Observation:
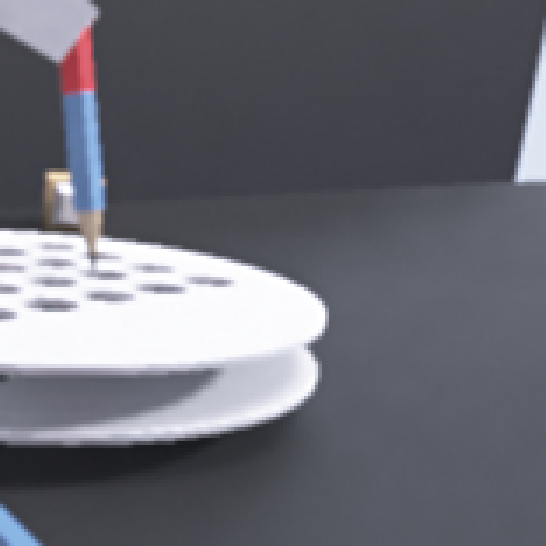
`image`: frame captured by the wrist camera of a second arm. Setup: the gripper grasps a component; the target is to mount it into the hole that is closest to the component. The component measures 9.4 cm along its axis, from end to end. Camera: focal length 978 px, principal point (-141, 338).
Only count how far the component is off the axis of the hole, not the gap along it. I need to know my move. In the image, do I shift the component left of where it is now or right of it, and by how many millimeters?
Right of it, 2 mm
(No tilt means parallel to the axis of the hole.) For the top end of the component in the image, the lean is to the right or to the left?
left
